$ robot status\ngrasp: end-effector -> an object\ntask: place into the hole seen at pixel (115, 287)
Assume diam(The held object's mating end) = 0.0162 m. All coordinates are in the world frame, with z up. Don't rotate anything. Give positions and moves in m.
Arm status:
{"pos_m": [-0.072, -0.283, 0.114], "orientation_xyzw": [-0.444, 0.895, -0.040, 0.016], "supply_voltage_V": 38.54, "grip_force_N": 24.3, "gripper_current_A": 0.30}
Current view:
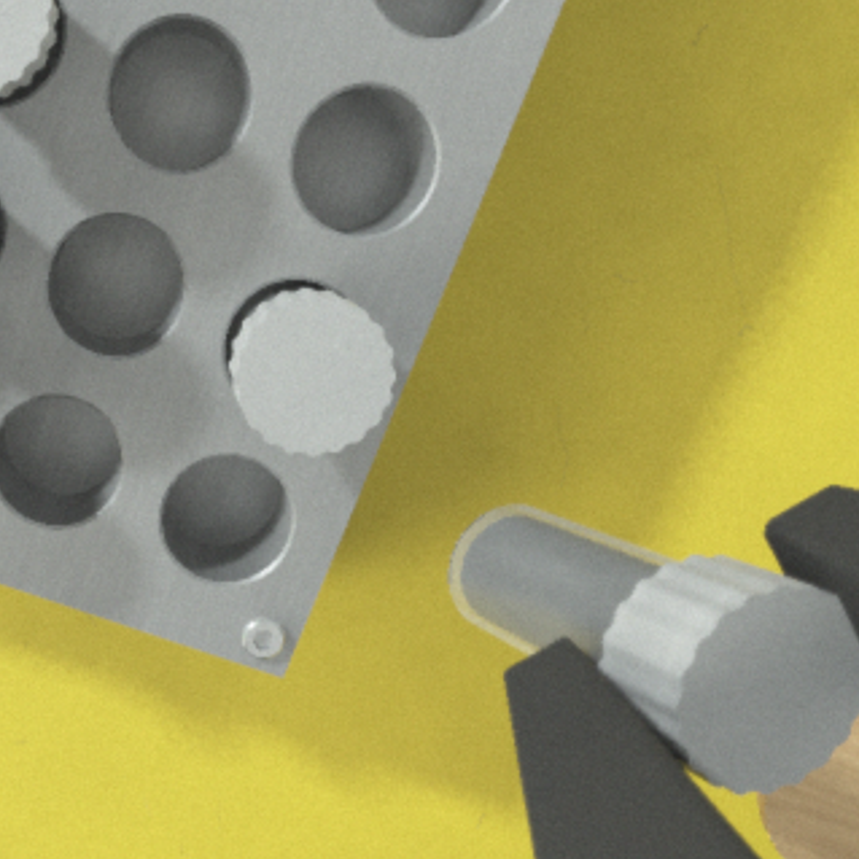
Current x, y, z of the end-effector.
[-0.072, -0.283, 0.114]
